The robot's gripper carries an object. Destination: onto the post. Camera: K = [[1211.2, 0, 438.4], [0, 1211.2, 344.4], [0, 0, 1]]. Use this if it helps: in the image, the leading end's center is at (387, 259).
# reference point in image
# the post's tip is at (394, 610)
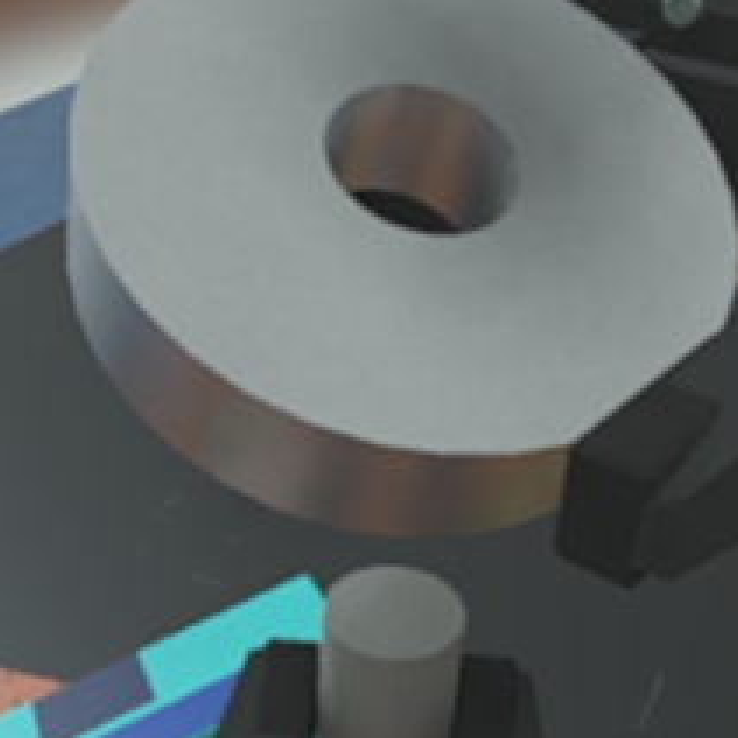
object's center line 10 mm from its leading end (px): (416, 176)
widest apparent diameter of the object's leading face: 617 px
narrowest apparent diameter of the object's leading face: 473 px
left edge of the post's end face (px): (323, 605)
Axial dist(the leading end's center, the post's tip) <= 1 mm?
no
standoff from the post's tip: 37.6 mm
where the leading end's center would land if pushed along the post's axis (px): (361, 621)
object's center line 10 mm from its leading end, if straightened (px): (395, 140)
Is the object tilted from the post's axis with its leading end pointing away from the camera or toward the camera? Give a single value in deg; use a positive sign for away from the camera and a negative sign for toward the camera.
27
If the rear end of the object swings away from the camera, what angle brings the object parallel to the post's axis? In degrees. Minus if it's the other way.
27
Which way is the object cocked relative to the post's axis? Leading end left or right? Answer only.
left
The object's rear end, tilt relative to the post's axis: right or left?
right
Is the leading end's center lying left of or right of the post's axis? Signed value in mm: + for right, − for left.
-3.1
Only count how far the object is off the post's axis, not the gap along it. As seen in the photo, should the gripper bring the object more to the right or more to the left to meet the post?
It should bring it more to the right.
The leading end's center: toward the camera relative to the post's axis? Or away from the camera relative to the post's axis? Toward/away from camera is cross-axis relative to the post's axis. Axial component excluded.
toward
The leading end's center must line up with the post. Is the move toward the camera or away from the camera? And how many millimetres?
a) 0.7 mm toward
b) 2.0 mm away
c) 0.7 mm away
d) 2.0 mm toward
b
